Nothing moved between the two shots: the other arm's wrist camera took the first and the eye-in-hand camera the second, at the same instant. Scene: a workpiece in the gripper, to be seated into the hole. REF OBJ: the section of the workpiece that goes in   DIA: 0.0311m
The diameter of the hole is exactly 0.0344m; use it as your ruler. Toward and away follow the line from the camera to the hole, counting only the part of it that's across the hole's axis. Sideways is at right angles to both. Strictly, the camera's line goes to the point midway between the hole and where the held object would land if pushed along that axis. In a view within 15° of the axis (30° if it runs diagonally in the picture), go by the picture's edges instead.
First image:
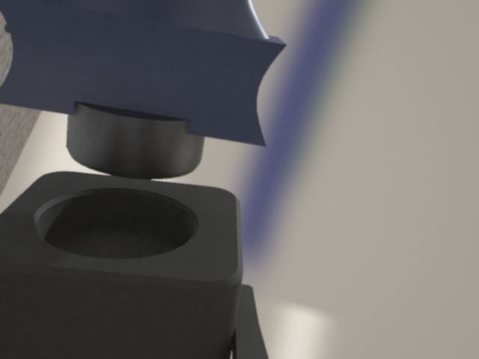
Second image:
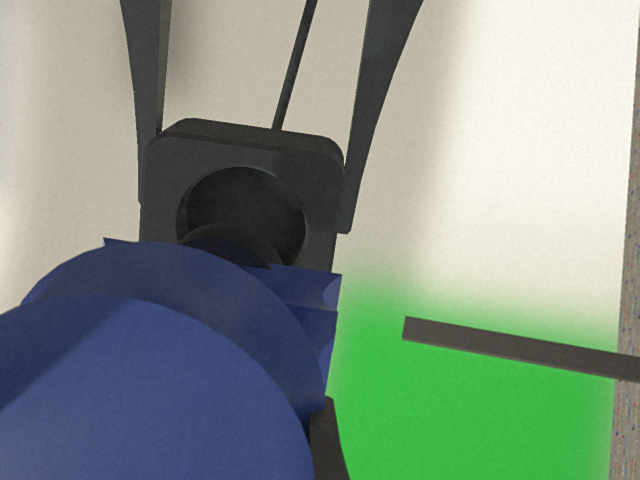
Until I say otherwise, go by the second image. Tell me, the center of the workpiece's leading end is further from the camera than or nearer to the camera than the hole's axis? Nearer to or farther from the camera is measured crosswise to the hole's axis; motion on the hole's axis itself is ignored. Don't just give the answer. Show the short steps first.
The second image: leading end at (227, 278), hole at (242, 229)
The first image: leading end at (135, 155), hole at (119, 218)
Let g be the gap along the axis, d the offset away from the second image's camera, and s the offset to the right in the second image
s ≈ 1.5 mm
In the second image it looks 13.0 mm out along the axis: 0.33 g + 0.94 d - 0.01 s = 13.0
In the first image it looks 14.8 mm out along the axis: 0.9 g + 0.39 d + 0.2 s = 14.8
Solving: g = 11.9 mm, d = 9.7 mm
Answer: Further

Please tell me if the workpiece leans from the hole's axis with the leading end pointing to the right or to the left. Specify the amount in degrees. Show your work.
Leading end at (227, 278)
50 mm back along its center line: (171, 378)
If it were straight, that would be at (184, 379)
The difference has a component of 12.1 px to the left
At about 5.42 px/mm, that's 12.1 / 5.42 = 2.2 mm
Its back end leans asin(2.2 / 50) = 3° that way, so its leading end points to the right
Answer: Right, 3 degrees
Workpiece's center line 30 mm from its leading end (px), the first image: (149, 25)
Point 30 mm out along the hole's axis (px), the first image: (125, 86)
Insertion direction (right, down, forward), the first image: [-0.12, 0.93, 0.34]
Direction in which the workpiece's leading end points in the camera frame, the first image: [-0.17, 0.92, 0.34]
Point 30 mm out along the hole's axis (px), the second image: (223, 270)
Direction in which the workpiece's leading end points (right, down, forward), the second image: [0.07, -0.31, 0.95]
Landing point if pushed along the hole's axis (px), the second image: (233, 262)
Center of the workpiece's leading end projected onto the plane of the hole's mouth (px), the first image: (132, 202)
